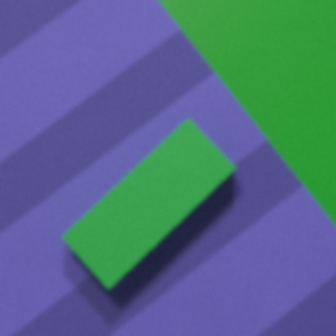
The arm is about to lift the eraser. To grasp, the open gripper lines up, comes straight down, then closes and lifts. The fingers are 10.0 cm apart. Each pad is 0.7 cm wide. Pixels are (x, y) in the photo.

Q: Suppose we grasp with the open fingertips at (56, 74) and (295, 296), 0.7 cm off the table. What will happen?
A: It's held firmly, and lifts cleanly.
